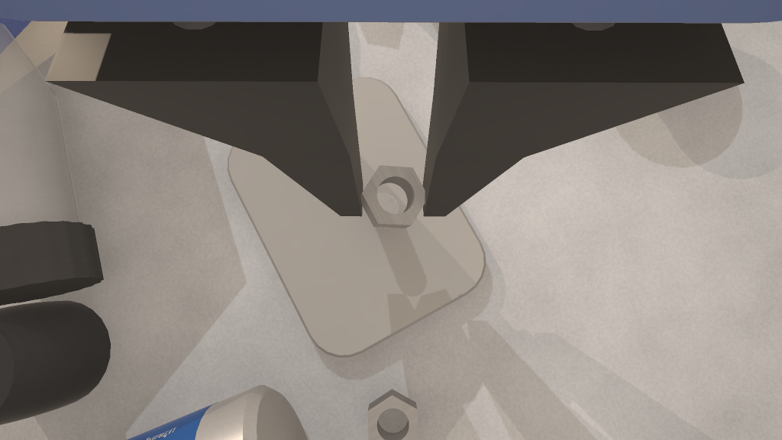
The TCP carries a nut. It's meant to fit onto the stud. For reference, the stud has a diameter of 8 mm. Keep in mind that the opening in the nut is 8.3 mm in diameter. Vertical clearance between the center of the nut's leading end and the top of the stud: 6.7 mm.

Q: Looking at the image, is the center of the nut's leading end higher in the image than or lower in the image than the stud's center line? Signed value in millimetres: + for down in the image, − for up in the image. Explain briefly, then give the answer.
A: Bottom at [389, 200], stud at [384, 207]
Gap along the axis ≈ 6.7 mm
Pushed straight on, it lands at [390, 205]
Its miss has a component of 2.0 px up in the image
Scale that way ≈ 3.99 px/mm
Offset = 2.0 / 3.99 = 0.5 mm
Final answer: -0.5

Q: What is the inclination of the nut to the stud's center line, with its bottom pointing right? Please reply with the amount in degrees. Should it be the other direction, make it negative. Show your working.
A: Bottom at [389, 200]
10 mm back along its center line: [398, 192]
If it were straight, that would be at [389, 192]
The difference has a component of 9.1 px right
At about 4.76 px/mm, that's 9.1 / 4.76 = 1.9 mm
Its top leans asin(1.9 / 10) = 11° that way, so its bottom points left
Final answer: -11

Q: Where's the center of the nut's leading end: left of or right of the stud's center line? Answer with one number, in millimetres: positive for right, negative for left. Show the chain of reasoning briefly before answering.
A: Bottom at [389, 200], stud at [384, 207]
Gap along the axis ≈ 6.7 mm
Pushed straight on, it lands at [390, 205]
Its miss has a component of 5.7 px right
Scale that way ≈ 4.04 px/mm
Offset = 5.7 / 4.04 = 1.4 mm
Final answer: 1.4
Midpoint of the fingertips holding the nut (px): [392, 201]
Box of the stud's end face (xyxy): [369, 192, 399, 222]
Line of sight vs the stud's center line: 9°
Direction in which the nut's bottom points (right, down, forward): [-0.19, 0.13, 0.97]
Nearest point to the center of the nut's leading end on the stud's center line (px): [383, 202]
